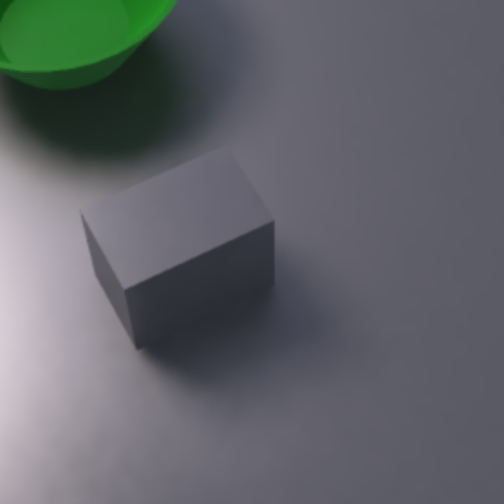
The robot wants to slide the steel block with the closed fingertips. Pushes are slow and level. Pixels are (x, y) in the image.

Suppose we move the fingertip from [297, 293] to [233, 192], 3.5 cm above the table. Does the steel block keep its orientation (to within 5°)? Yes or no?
No
